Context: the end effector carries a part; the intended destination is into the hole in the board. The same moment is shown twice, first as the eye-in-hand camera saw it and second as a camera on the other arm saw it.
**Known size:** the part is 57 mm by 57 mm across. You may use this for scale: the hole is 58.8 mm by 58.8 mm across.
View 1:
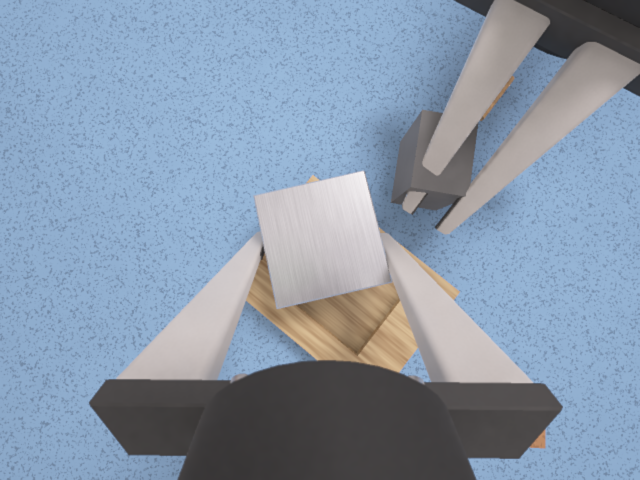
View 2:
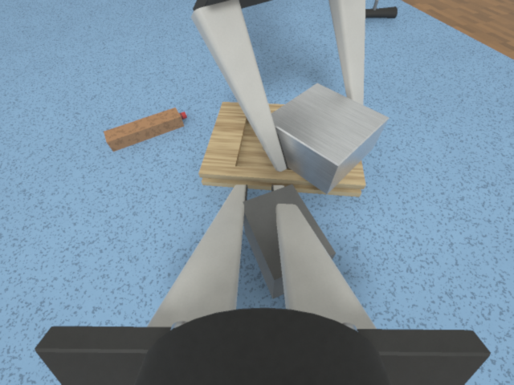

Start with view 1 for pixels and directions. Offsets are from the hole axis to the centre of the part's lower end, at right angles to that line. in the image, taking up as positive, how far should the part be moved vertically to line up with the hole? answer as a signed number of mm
-25.0 mm
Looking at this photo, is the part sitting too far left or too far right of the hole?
It's sitting too far left.
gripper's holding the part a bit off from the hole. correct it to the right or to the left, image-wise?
to the right
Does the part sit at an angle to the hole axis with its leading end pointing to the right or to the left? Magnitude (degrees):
1 degree right
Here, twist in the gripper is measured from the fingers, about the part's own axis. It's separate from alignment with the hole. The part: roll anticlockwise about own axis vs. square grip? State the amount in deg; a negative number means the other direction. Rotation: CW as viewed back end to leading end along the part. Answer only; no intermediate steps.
13
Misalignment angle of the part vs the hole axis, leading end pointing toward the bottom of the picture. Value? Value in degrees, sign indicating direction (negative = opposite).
1
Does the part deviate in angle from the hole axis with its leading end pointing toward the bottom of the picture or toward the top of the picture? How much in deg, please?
1 degree down
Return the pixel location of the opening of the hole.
x=349, y=284
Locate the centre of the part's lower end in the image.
x=322, y=242
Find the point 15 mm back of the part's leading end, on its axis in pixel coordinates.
x=321, y=240
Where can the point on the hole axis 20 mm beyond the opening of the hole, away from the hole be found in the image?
x=354, y=288
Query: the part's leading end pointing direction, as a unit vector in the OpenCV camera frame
[0.02, 0.09, 1.00]
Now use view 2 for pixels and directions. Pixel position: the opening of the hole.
x=279, y=140
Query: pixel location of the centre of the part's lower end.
x=317, y=149
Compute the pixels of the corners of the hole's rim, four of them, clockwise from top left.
x=246, y=114, x=317, y=117, x=319, y=171, x=235, y=166
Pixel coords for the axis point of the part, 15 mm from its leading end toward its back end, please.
x=321, y=133
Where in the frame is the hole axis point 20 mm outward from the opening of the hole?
x=280, y=118
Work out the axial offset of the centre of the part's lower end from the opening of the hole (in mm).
1.2
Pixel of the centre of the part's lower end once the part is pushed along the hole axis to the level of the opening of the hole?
x=317, y=150
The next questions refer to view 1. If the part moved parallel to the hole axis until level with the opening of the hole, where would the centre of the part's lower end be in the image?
x=321, y=242
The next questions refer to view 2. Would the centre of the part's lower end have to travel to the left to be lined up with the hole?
yes
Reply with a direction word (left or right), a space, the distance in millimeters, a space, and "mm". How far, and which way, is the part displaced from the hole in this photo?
right 29.0 mm
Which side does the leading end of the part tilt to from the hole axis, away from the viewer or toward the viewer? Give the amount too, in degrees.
0 degrees
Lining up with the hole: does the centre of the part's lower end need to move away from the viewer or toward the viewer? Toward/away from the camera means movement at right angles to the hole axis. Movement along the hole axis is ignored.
away
